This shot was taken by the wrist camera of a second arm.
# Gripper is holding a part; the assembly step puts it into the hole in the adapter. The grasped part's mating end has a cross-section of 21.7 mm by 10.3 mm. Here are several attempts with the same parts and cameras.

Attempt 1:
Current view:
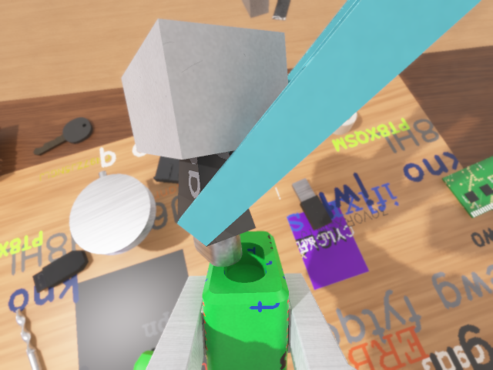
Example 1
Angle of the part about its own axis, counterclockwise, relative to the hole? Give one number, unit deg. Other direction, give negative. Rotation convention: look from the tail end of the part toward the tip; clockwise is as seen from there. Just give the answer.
+32

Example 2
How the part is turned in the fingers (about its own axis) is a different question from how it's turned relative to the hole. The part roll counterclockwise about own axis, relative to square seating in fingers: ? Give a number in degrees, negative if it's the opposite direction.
+32

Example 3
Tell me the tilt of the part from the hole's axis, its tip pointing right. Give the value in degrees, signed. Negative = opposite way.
+5

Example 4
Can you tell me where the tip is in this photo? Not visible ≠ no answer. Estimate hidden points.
(217, 251)

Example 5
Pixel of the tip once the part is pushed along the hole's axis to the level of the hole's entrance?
(218, 261)

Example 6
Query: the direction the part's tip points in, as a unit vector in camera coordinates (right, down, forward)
[0.11, 0.97, 0.23]

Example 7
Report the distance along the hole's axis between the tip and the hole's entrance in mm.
3.4 mm

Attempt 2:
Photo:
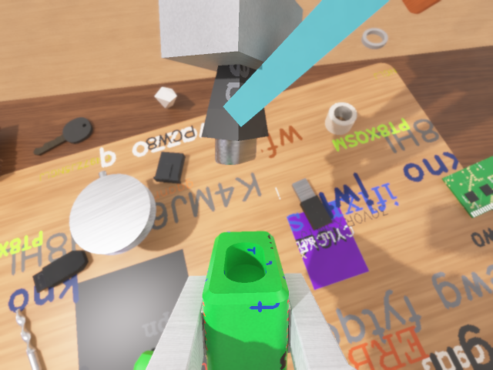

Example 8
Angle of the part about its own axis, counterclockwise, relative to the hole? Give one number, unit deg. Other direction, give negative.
-31

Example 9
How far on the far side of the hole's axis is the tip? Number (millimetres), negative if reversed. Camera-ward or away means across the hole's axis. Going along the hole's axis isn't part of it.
+25.6

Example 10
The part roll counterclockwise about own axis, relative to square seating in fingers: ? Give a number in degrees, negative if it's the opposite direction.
-31

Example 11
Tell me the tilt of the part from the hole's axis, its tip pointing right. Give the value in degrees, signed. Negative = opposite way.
-3

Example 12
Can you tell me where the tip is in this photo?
(236, 160)

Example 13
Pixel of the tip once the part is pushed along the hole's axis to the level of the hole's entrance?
(238, 228)

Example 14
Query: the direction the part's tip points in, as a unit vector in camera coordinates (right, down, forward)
[-0.04, 0.96, 0.28]

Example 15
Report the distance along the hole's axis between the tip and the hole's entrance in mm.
29.1 mm

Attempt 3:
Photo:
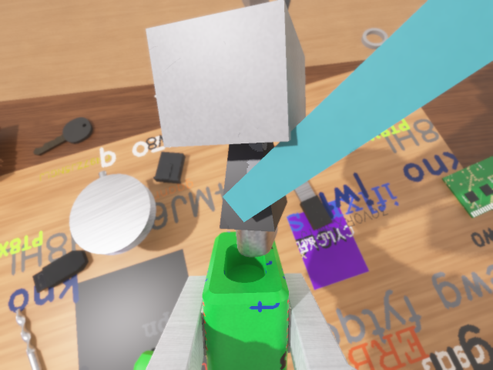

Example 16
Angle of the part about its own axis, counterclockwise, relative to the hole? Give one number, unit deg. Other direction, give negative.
-18

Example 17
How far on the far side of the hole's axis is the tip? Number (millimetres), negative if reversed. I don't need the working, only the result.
+0.8

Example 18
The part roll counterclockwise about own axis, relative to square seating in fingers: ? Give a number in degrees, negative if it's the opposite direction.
0

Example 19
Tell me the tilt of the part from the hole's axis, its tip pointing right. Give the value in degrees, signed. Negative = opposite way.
+3

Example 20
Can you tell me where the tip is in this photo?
(259, 240)

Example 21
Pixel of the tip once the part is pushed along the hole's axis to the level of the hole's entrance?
(259, 258)

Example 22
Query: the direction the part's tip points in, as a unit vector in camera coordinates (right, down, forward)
[0.08, 0.97, 0.25]

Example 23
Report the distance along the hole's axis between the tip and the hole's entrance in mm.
6.4 mm

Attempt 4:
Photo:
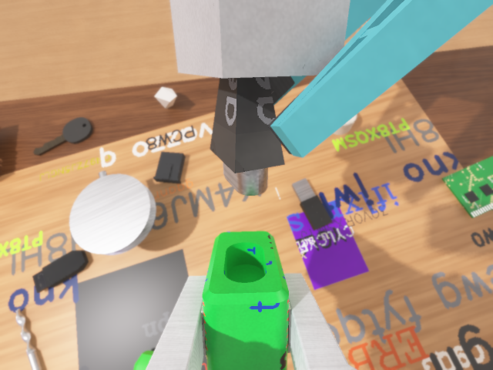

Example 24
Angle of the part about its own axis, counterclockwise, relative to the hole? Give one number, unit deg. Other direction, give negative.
+22

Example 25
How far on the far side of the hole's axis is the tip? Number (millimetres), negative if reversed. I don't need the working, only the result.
+8.5

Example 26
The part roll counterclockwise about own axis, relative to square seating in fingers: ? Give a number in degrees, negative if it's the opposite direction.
+2

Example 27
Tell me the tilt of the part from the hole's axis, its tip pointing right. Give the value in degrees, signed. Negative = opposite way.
0

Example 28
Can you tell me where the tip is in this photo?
(244, 182)

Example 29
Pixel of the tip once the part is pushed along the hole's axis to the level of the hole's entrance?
(245, 247)

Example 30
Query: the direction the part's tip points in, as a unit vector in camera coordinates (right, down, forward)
[0.01, 0.90, 0.43]

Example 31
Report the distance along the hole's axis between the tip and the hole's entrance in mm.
24.1 mm

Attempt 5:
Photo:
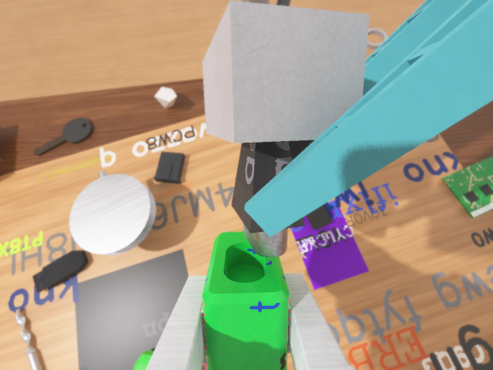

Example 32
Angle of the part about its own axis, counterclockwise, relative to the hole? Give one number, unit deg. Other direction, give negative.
+14

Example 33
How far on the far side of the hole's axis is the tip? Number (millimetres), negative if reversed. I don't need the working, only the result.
+0.3

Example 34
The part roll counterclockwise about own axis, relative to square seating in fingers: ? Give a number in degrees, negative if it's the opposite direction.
+19

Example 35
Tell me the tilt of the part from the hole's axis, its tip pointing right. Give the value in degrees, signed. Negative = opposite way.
0

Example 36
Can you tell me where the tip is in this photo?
(263, 241)

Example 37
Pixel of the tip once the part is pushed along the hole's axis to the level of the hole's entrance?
(263, 259)

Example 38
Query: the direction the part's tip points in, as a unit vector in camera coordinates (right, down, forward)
[0.02, 0.97, 0.24]

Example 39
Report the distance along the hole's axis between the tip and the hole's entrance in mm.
6.4 mm
